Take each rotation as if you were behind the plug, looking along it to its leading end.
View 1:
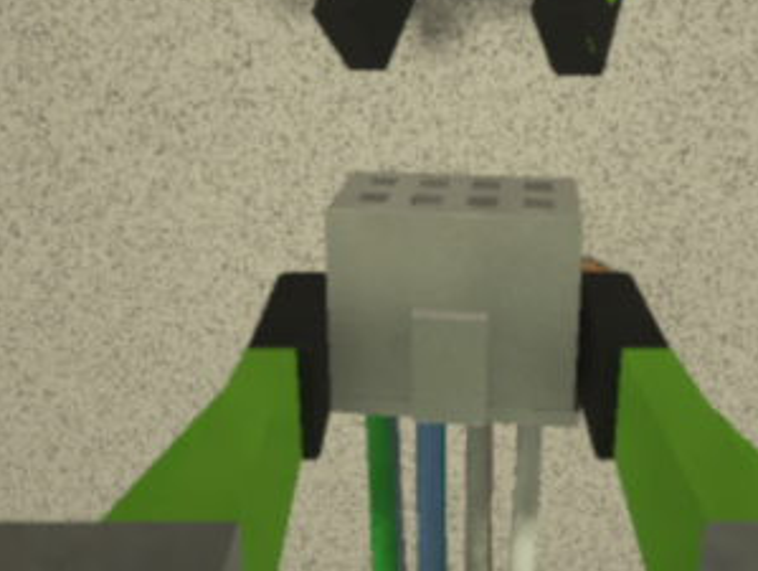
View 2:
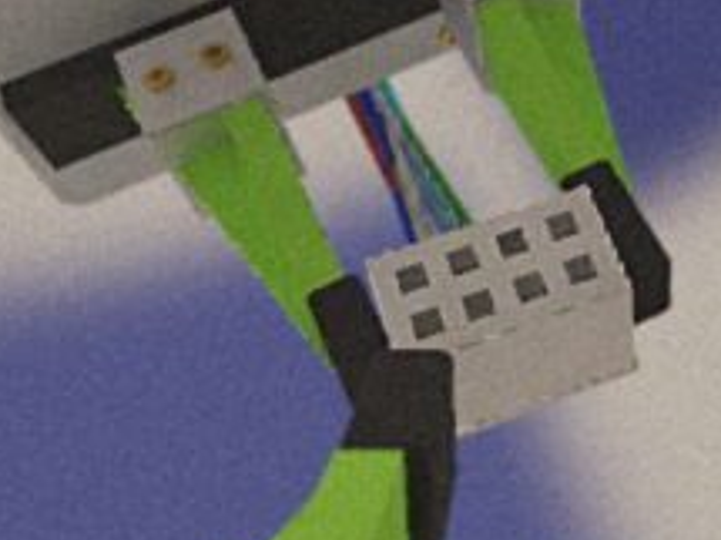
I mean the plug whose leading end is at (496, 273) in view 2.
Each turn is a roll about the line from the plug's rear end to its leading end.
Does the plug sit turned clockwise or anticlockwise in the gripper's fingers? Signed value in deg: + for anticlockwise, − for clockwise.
6
